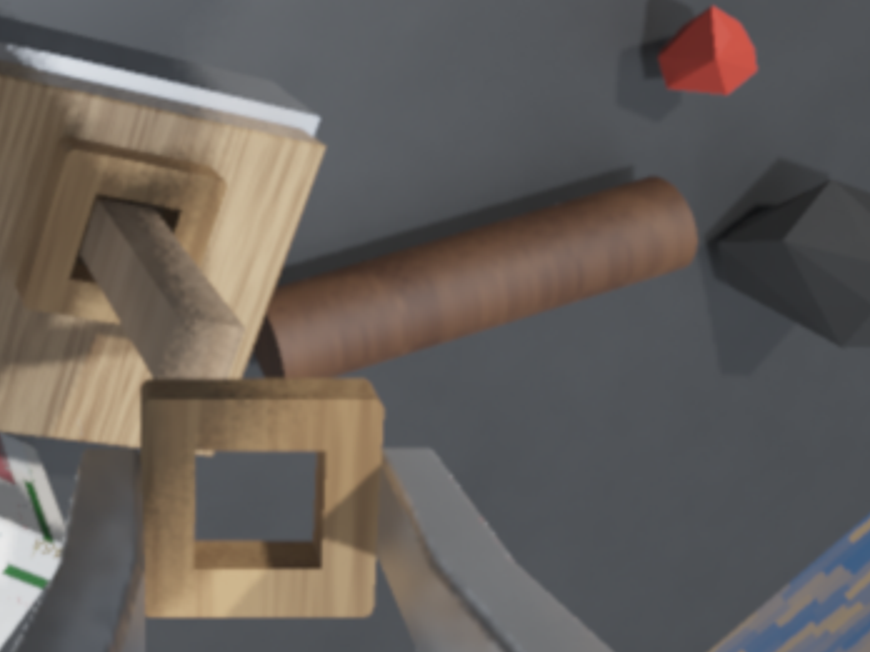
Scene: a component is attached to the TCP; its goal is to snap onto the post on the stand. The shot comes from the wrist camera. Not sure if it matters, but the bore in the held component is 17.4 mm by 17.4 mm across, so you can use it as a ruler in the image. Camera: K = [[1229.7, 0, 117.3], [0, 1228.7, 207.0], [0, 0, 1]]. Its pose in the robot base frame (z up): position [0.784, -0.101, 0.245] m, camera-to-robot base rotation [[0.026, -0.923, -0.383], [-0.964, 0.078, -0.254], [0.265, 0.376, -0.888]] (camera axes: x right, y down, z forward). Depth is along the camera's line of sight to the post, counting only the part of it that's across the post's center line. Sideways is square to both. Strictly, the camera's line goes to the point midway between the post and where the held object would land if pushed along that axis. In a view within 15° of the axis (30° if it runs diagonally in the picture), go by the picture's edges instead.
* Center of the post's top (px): [204, 361]
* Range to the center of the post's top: 19.0 cm
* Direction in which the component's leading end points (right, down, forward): [0.00, -0.23, 0.97]
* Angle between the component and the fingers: 0.0°
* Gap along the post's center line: 21 mm
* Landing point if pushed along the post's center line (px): [205, 408]
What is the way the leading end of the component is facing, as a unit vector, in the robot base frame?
[-0.16, -0.27, -0.95]
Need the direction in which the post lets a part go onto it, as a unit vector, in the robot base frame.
[0.00, 0.00, -1.00]
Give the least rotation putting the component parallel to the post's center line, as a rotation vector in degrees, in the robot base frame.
[15, -9, 0]
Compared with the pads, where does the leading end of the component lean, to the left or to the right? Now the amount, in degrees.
0.0°
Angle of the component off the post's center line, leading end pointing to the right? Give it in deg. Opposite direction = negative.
8.3
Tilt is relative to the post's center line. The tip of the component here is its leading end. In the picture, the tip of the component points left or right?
right
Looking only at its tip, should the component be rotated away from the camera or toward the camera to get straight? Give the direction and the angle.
Toward the camera, 16.1°
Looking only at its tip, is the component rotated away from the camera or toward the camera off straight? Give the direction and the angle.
Away from the camera, 16.1°
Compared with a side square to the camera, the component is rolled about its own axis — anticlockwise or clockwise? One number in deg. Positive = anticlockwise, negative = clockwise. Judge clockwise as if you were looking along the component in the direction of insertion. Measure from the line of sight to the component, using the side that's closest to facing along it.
-13.8
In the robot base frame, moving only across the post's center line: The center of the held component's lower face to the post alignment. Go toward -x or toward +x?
+x
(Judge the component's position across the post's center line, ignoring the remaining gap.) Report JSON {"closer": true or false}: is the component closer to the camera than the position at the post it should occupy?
{"closer": false}
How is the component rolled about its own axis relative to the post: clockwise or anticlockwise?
Anticlockwise
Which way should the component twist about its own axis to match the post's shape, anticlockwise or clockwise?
Clockwise
